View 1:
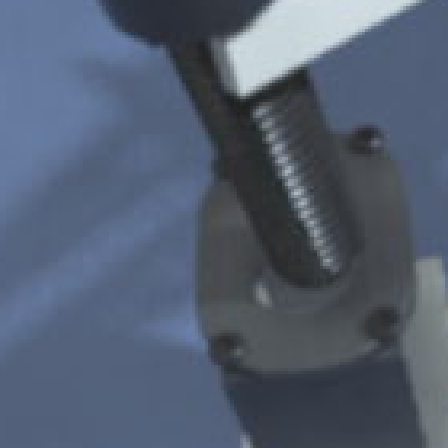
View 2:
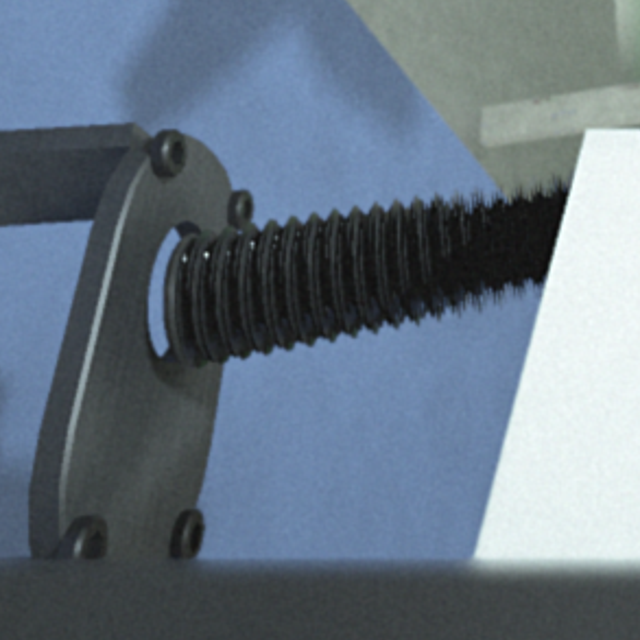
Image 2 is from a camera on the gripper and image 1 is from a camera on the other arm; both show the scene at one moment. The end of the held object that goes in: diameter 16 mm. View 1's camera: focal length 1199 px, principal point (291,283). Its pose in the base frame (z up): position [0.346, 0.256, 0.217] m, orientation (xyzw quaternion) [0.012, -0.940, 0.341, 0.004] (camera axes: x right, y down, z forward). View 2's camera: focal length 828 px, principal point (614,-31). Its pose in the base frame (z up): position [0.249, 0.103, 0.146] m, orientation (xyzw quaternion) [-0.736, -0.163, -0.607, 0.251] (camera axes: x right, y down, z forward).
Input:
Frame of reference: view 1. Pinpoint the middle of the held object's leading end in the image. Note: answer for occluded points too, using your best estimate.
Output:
(318,250)
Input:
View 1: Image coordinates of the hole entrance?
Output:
(303,271)
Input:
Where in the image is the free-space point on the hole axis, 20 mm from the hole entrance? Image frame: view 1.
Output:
(274,185)
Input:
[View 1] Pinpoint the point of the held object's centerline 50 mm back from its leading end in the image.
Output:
(226,31)
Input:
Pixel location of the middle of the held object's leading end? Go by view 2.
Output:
(186,300)
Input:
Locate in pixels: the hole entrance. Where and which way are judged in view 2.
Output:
(181,289)
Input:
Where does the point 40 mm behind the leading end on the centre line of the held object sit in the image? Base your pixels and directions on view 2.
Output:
(515,241)
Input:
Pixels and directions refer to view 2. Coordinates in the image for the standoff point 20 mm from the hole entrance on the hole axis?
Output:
(343,278)
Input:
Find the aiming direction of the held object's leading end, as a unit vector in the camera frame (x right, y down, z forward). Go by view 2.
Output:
[-0.98, 0.13, -0.15]
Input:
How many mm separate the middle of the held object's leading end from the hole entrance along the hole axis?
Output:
2.2 mm
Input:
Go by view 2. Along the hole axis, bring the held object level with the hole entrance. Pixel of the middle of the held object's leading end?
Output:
(167,301)
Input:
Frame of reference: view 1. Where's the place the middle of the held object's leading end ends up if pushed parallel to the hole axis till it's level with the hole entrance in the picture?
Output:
(321,259)
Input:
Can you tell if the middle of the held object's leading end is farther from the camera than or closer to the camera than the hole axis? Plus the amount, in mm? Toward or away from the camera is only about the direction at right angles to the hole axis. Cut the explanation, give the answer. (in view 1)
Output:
Farther, 1.4 mm
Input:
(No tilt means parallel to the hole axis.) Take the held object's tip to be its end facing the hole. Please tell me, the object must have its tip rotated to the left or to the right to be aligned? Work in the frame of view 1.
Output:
To the left.
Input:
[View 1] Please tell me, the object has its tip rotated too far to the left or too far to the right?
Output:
Too far to the right.
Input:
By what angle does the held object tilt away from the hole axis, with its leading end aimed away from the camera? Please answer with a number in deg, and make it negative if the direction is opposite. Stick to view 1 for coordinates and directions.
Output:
6
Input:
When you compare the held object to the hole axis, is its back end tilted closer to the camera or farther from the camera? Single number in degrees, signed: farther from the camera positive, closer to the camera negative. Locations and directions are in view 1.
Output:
-6
